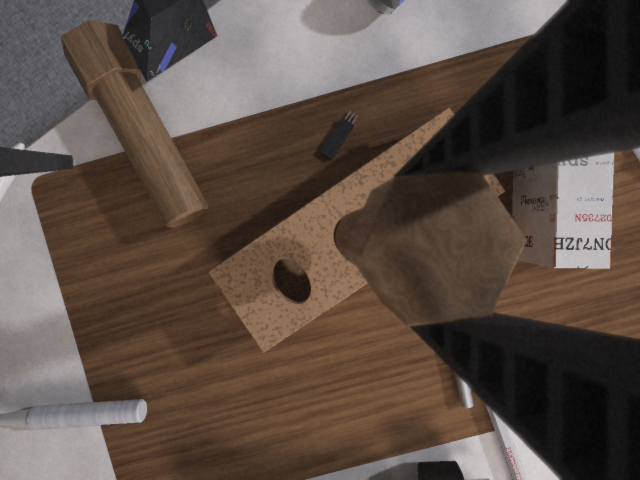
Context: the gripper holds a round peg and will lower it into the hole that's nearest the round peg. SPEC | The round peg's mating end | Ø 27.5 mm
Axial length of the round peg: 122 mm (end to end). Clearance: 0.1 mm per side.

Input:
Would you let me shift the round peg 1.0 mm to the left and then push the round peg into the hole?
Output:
No. Tilt the round peg's rear end 5 deg to the left, pivoting on its tip. Then make that move, and guide it straight in.
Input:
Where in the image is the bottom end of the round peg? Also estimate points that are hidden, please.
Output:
(363, 237)
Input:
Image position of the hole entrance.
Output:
(358, 236)
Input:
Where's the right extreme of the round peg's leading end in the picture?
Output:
(386, 237)
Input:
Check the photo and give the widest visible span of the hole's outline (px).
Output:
50 px
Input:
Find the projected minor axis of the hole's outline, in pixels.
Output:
50 px
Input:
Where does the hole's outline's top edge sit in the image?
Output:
(358, 211)
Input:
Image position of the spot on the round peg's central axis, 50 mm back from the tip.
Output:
(381, 239)
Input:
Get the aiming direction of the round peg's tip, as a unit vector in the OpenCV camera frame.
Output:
[-0.06, -0.03, 1.00]
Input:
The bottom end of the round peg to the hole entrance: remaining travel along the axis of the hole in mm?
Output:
Unclear from nearly end-on: roughly 10 to 35 mm. A side view would settle it.
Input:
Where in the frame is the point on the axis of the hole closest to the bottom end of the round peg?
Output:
(361, 237)
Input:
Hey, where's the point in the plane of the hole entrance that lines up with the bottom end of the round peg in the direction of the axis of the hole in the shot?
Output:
(360, 235)
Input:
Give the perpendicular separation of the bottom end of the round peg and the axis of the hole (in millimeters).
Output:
1.0 mm
